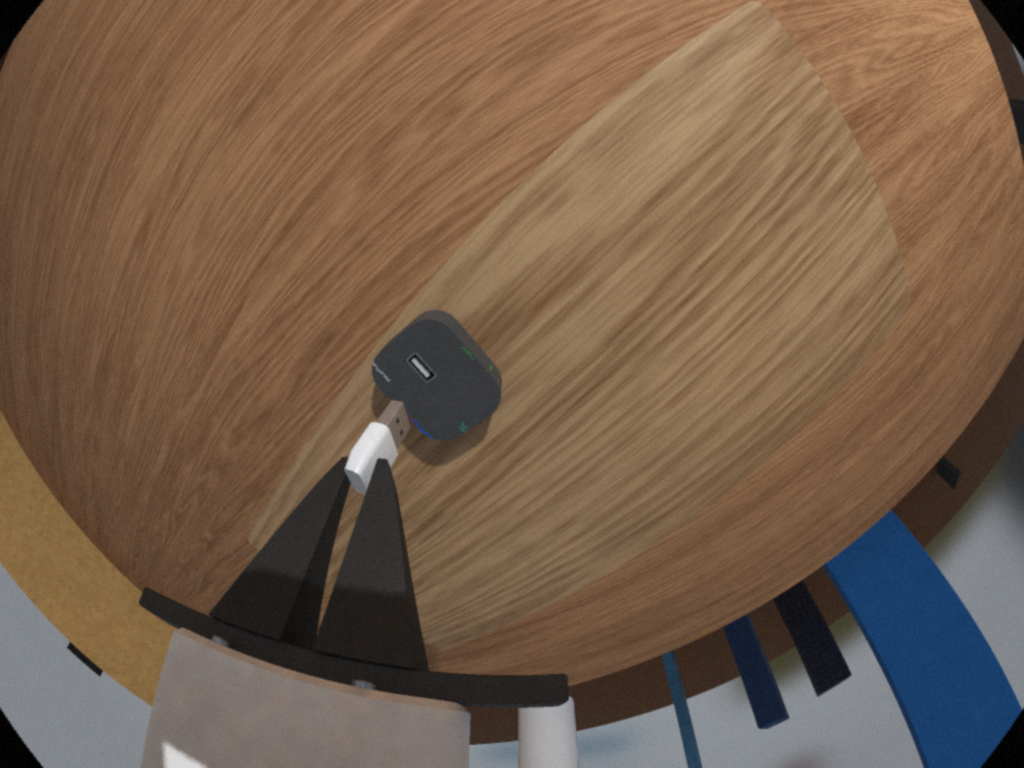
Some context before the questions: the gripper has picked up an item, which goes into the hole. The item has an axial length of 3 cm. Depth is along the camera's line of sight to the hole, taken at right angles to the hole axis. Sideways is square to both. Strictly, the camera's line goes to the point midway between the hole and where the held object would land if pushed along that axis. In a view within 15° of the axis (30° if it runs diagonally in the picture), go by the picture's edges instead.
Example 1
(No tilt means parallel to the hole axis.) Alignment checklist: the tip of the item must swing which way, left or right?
left
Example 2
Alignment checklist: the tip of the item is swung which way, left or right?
right
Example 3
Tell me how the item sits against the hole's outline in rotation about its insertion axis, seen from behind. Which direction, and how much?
Clockwise, 37 degrees
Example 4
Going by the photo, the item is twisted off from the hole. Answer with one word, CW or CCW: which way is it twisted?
CW
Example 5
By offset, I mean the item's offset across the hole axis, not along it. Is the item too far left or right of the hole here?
right
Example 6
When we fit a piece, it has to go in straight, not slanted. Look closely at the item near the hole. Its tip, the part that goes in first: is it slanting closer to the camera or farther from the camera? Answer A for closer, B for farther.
A
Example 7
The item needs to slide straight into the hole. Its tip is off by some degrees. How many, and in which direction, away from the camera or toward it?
19 degrees, toward the camera.
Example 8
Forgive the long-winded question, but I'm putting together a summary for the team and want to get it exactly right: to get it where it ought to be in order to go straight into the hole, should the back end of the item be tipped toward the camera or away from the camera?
Toward
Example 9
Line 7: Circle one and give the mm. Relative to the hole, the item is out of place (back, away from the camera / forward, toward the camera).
Back, away from the camera, 2 mm
